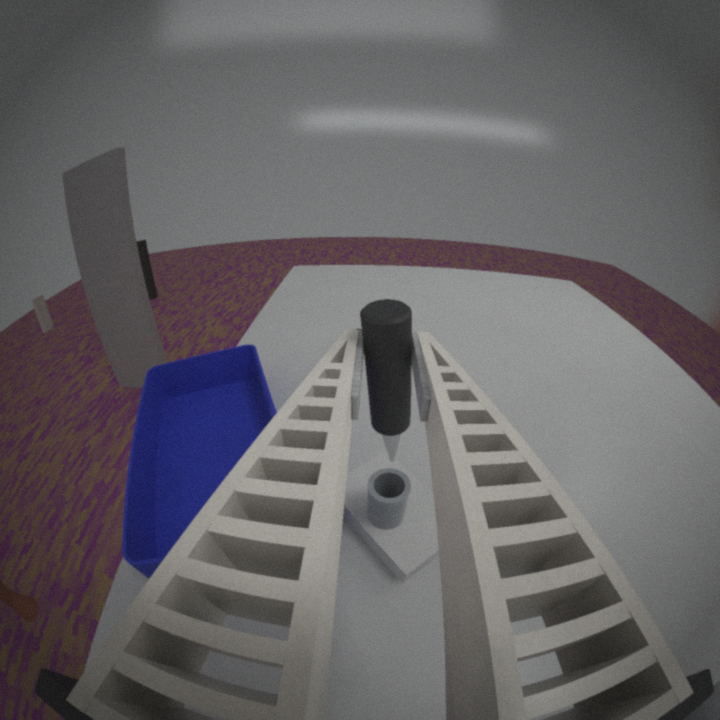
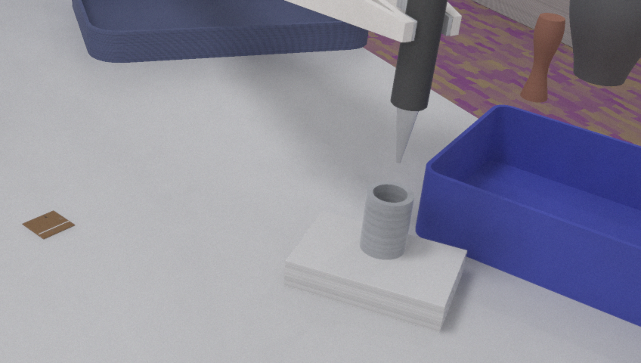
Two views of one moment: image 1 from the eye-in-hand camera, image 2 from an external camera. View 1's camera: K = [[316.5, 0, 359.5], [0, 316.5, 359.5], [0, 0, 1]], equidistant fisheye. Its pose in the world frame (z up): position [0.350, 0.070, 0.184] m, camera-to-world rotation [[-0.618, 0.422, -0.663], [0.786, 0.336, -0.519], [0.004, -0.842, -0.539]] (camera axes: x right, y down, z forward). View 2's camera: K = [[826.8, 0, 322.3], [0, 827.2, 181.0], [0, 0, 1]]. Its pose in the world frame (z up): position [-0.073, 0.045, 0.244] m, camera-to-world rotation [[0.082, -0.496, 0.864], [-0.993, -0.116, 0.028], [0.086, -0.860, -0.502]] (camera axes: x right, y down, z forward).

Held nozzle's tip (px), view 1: [392, 460]
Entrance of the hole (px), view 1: [389, 485]
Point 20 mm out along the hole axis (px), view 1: [392, 461]
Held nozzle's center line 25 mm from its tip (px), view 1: [391, 426]
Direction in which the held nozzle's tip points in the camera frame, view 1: [0.09, 0.80, 0.59]
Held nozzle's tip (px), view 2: [398, 162]
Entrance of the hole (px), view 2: [390, 193]
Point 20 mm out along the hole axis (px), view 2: [395, 156]
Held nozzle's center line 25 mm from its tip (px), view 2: [407, 111]
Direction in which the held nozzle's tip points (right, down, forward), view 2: [-0.13, 0.91, 0.41]
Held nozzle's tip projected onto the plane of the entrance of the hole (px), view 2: [393, 195]
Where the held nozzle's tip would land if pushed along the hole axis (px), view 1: [389, 481]
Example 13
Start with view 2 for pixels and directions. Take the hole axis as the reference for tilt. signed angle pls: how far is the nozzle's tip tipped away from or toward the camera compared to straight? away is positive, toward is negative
-6°
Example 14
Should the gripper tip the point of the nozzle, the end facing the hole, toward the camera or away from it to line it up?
Away from it
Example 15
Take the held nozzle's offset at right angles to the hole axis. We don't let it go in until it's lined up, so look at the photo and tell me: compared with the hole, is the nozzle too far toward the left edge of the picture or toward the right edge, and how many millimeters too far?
Toward the right edge, 1.5 mm
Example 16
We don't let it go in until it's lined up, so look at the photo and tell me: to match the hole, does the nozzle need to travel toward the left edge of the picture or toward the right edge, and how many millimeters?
Toward the left edge, 1.5 mm
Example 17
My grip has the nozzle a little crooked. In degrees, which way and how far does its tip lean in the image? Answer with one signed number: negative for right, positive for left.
2°
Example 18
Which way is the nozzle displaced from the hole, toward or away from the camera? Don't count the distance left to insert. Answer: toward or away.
toward
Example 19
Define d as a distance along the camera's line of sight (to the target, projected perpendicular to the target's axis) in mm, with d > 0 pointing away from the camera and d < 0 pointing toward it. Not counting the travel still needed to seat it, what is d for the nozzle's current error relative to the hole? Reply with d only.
-1.9
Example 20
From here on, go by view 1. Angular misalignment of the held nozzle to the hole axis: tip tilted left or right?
Right
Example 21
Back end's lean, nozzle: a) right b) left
b
